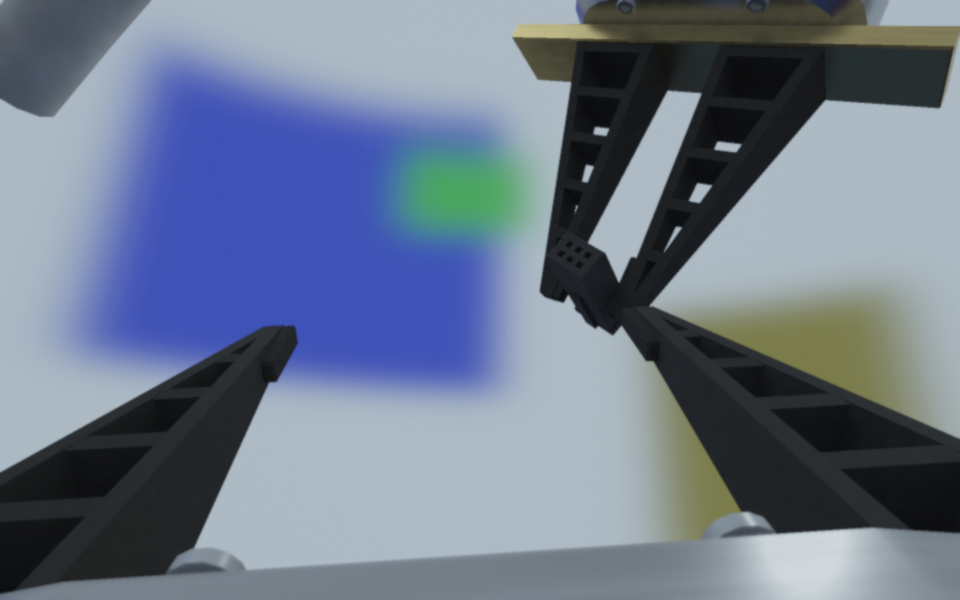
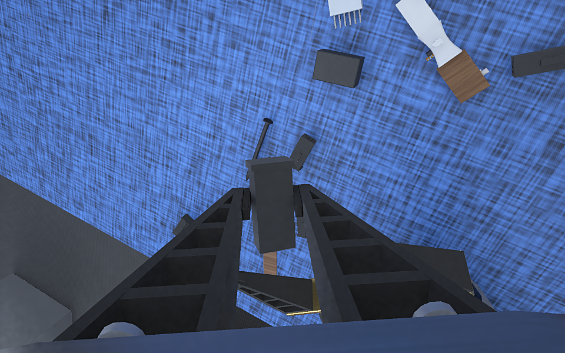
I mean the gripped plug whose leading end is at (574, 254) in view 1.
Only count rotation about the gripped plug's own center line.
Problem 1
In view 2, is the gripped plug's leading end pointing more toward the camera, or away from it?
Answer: Away
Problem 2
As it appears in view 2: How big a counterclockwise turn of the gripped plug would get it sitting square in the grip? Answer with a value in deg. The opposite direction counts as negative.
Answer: -14
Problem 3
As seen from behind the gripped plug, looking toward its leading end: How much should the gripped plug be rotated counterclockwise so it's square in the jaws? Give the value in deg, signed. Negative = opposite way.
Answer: -14
